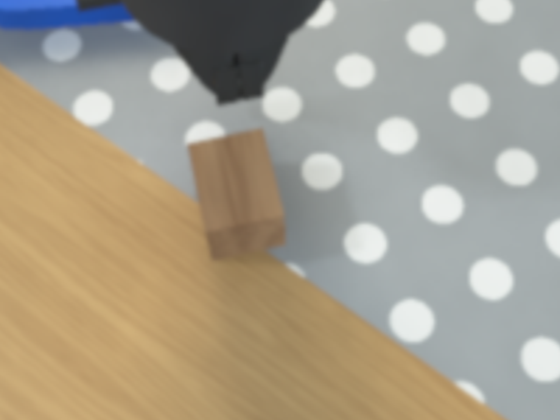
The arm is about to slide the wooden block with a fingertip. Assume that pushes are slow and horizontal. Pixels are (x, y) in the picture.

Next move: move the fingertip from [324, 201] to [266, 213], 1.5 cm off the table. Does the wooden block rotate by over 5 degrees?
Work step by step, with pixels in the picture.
In the picture, it goes mostly left.
The center of mass is at [237, 195].
The push's line passes below the center of mass.
Pushing left, below the center of mass, turns it clockwise.
Answer: Yes.
